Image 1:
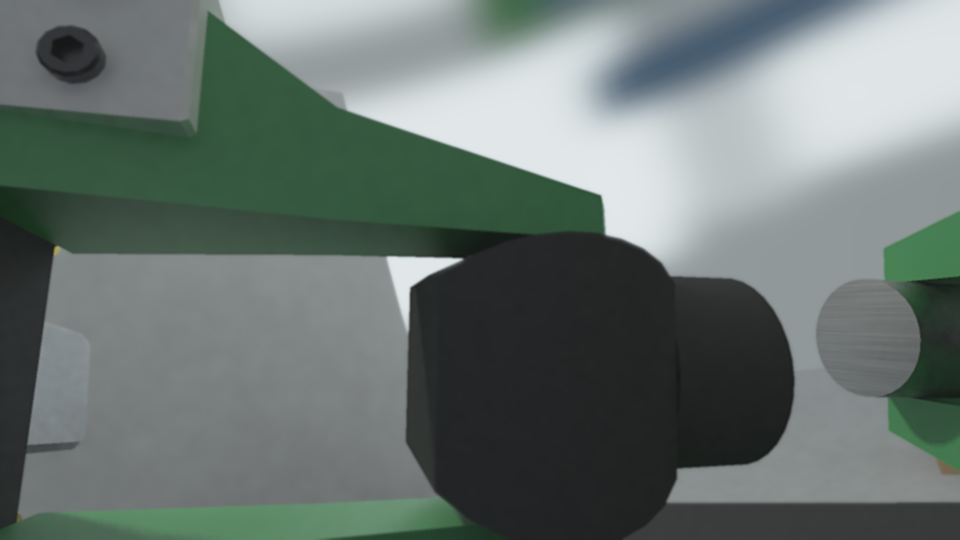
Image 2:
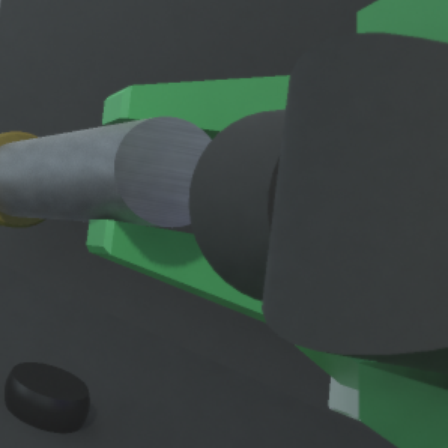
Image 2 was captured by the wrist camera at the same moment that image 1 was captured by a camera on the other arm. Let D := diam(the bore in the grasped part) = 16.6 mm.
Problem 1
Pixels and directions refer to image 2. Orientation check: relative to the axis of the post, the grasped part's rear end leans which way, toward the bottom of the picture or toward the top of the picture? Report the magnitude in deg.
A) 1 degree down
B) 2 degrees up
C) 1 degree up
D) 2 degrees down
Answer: D

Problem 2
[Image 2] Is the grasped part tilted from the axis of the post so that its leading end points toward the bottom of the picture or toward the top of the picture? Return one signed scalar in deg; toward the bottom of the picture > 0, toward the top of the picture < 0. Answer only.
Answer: -2

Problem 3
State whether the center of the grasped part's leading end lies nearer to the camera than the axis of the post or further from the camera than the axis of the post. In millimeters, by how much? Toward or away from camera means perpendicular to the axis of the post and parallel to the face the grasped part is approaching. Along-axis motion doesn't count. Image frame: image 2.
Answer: Further, 0.7 mm

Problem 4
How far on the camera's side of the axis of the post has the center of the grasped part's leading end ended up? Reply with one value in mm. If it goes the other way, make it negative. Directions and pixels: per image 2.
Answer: -0.7

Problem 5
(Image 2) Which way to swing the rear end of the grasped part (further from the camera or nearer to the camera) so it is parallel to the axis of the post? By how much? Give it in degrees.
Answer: Nearer, 1 degree

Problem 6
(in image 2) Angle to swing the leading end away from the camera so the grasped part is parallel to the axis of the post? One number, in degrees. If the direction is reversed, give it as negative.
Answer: 1

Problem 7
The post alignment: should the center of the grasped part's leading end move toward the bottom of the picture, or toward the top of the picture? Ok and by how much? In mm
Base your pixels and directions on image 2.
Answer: Up, 4.7 mm

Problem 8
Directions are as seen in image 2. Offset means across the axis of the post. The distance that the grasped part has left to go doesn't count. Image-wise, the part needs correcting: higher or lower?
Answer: Higher

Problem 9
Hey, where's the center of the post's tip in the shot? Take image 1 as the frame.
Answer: (862, 337)

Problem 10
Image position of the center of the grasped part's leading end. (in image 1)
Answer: (724, 368)

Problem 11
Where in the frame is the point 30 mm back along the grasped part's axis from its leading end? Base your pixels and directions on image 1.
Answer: (489, 370)

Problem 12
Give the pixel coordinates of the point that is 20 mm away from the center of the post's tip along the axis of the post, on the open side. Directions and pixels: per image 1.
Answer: (733, 332)

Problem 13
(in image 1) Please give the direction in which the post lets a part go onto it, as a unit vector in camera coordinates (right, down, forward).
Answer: [0.97, 0.06, 0.22]

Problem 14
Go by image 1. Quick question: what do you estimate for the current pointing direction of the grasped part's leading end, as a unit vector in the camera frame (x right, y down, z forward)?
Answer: [0.97, 0.04, 0.25]

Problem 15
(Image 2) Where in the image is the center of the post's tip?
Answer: (168, 171)

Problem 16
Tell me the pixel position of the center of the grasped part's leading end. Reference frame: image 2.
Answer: (281, 206)

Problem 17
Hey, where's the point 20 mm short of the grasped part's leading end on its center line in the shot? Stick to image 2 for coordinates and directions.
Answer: (431, 215)

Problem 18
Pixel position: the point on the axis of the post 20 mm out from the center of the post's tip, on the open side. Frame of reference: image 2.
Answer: (259, 166)

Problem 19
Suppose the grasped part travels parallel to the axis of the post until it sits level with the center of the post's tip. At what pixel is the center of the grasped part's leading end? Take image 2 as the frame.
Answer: (175, 204)

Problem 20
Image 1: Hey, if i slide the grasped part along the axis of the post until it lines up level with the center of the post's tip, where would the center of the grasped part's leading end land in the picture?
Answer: (874, 372)
